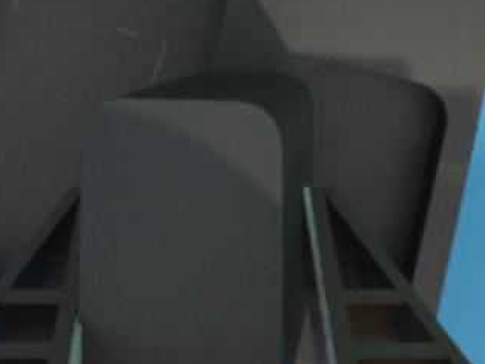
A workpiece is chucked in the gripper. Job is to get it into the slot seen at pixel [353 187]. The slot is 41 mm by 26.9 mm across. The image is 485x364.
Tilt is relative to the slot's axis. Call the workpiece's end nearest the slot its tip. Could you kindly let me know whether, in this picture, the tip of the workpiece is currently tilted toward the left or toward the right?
The tip is tilted toward the right.
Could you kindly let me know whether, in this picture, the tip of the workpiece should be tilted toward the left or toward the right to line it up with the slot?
The tip should be tilted toward the left.
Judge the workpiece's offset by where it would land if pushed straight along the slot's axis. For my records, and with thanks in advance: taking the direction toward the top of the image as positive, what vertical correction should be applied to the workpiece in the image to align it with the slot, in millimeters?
-1.0 mm
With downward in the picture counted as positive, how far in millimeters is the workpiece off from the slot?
-1.0 mm
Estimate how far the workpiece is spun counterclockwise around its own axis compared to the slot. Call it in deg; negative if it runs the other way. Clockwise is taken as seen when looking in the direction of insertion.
13.9
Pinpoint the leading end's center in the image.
(243, 185)
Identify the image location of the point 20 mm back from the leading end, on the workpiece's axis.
(221, 212)
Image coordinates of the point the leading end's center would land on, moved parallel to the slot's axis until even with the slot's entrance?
(243, 180)
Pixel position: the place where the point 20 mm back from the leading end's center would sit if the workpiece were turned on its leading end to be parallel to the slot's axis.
(246, 214)
